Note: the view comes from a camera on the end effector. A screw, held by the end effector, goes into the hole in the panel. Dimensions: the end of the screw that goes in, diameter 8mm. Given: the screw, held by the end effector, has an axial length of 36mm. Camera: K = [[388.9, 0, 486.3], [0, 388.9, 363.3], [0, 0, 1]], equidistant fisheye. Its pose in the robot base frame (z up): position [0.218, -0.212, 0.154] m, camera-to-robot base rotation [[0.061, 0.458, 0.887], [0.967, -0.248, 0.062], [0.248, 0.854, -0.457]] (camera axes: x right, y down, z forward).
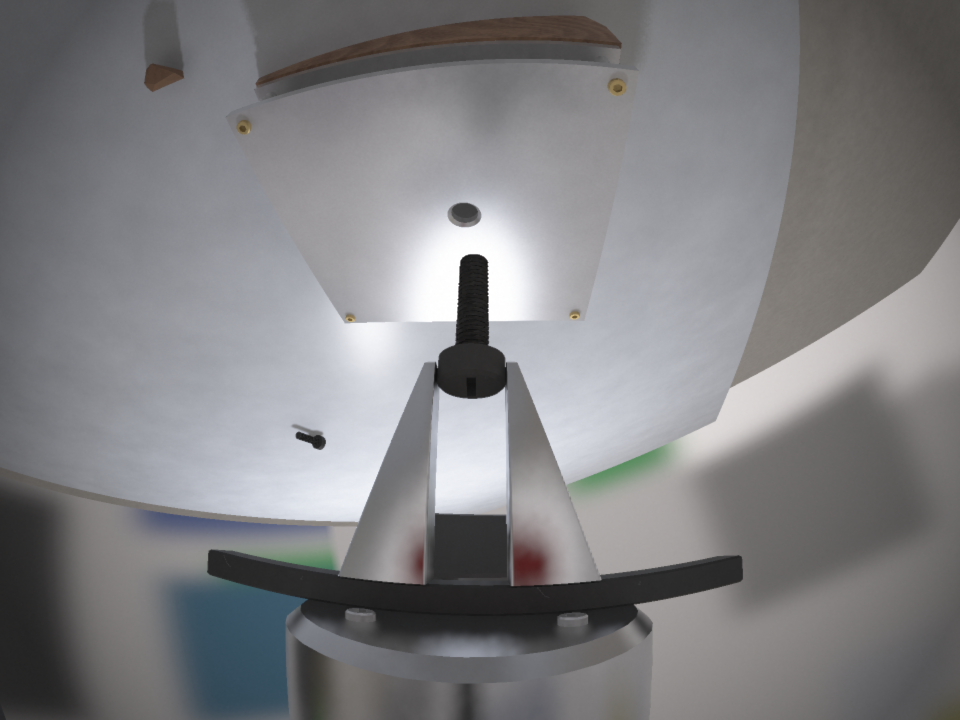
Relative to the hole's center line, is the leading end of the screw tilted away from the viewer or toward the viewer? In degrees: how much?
0°
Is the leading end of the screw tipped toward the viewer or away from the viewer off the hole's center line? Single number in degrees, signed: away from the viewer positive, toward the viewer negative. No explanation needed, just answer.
0
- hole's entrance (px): (464, 215)
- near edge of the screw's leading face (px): (475, 252)
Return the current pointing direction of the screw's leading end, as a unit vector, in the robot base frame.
[-0.01, 0.25, -0.97]
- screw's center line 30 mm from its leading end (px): (471, 362)
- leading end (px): (474, 262)
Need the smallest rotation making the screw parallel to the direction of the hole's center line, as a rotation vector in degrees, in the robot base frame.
[2, 0, 0]
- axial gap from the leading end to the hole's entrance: 33.3 mm
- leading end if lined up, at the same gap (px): (456, 290)
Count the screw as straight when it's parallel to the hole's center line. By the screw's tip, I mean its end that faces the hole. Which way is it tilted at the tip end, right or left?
left
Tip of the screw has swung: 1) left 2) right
1
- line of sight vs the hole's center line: 41°
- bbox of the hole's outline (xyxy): [450, 205, 477, 225]
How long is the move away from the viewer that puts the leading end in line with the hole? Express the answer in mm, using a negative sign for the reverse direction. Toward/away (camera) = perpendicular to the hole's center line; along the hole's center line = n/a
12.8
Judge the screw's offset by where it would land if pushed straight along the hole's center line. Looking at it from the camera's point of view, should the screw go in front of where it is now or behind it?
behind
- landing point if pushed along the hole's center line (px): (479, 187)
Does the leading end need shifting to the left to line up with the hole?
yes
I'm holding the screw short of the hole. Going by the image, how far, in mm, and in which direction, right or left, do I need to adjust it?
4.2 mm, left
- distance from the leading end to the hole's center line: 13.4 mm
